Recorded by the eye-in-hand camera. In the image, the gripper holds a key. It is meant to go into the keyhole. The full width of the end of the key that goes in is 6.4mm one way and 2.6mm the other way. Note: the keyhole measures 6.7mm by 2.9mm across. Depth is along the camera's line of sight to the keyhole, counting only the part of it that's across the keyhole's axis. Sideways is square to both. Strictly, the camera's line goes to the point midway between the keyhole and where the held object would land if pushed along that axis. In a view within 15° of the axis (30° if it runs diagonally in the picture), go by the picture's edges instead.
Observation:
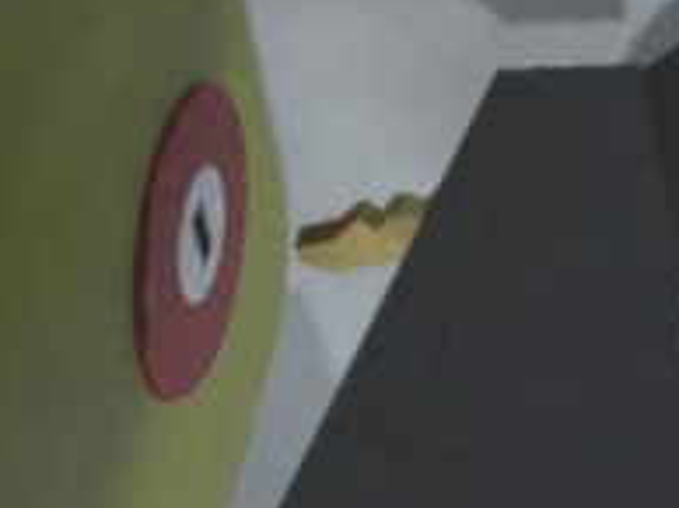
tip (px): (299, 244)
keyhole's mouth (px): (202, 233)
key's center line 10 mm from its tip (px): (394, 228)
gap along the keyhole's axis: 10 mm
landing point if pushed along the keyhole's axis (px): (205, 247)
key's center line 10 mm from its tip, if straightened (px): (397, 241)
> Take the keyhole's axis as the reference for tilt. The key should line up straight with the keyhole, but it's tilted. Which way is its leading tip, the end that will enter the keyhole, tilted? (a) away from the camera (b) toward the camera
a
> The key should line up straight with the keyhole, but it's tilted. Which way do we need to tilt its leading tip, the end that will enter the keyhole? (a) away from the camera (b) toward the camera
b
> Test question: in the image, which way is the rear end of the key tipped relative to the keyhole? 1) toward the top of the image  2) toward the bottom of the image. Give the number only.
1
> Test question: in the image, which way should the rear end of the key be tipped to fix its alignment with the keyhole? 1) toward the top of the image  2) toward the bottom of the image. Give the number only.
2
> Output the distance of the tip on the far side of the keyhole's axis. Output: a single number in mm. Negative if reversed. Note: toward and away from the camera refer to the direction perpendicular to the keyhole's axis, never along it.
2
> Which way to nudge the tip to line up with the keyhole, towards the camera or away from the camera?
towards
